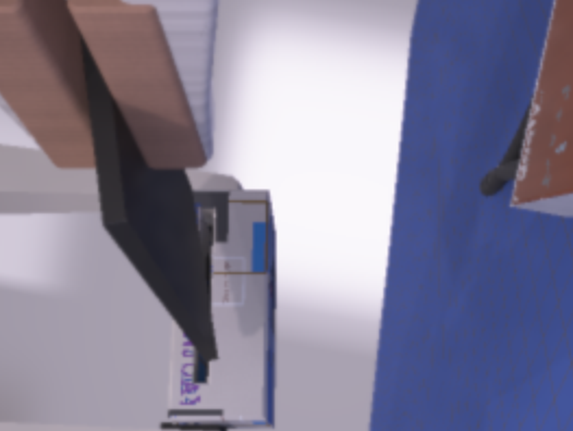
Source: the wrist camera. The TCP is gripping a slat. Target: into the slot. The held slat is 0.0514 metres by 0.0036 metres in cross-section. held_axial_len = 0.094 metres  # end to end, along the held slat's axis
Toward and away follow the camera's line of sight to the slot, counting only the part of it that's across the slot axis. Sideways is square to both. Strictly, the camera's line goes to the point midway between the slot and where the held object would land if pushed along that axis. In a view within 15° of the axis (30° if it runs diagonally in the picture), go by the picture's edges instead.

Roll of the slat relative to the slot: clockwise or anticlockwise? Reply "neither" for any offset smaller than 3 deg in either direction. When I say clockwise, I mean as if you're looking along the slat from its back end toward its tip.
Anticlockwise

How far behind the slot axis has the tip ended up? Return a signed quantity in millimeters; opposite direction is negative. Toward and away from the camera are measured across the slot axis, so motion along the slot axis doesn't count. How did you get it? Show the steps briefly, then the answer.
Tip at [198, 271], slot at [204, 293]
Gap along the axis ≈ 8.8 mm
Pushed straight in, it lands at [203, 280]
Its miss has a component of 11.6 px away from the viewer
Scale that way ≈ 3.33 px/mm
Offset = 11.6 / 3.33 = 3.5 mm
Answer: 3.5

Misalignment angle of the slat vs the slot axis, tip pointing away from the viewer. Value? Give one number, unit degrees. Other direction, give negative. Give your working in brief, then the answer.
If it were straight, the slat would be seen about 18° from end-on
It's seen about 21° from end-on
Its back end leans 21 - 18 = 3° away from the viewer, so its tip points toward the viewer
Answer: -3

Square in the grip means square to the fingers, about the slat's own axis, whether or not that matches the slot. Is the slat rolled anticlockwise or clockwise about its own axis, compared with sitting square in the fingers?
Anticlockwise

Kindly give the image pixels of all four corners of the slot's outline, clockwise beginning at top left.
[200, 208], [213, 208], [208, 382], [193, 382]

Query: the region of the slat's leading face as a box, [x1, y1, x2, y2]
[179, 187, 218, 361]

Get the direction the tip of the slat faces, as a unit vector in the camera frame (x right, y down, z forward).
[0.00, 0.26, 0.97]

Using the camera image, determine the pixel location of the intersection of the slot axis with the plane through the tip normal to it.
[199, 285]

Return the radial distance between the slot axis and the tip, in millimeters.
3.9 mm
